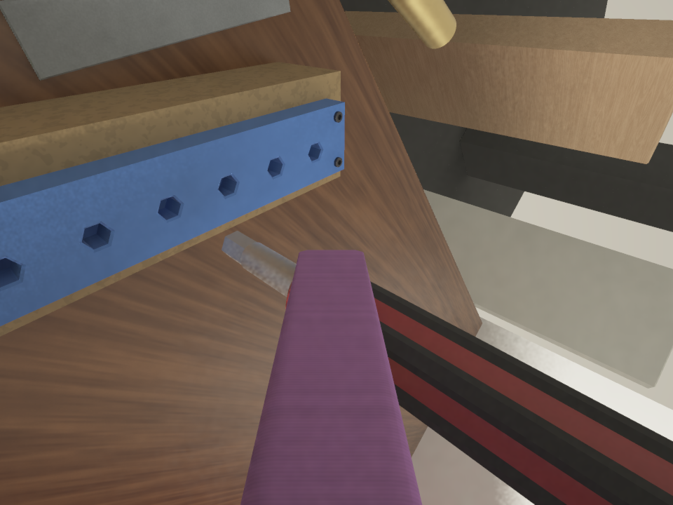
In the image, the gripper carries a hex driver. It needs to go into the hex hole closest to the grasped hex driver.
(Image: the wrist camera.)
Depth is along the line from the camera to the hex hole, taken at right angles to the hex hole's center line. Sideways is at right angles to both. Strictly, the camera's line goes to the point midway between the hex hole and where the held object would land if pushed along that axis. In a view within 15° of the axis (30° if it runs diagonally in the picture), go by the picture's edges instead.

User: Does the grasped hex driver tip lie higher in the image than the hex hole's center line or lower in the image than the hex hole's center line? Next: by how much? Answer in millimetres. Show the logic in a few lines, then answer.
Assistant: Tip at (232, 243), hex hole at (170, 208)
Gap along the axis ≈ 36.4 mm
Pushed straight in, it lands at (168, 205)
Its miss has a component of 2.1 px toward the top of the picture
Scale that way ≈ 2.93 px/mm
Offset = 2.1 / 2.93 = 0.7 mm
Answer: higher, 0.7 mm
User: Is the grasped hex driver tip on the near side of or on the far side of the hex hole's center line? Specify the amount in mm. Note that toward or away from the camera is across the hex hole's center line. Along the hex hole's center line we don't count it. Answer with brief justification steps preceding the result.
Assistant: Tip at (232, 243), hex hole at (170, 208)
Gap along the axis ≈ 36.4 mm
Pushed straight in, it lands at (168, 205)
Its miss has a component of 3.7 px to the near side
Scale that way ≈ 2.63 px/mm
Offset = 3.7 / 2.63 = 1.4 mm
Answer: near side, 1.4 mm
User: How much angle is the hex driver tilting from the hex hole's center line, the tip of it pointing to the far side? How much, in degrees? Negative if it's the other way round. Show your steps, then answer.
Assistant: If it were straight, the hex driver would be seen about 43° from end-on
It's seen about 40° from end-on
Its rear end leans 43 - 40 = 3° to the near side, so its tip points to the far side
Answer: 3
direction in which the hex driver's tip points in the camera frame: [-0.72, -0.36, 0.60]
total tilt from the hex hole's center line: 3°
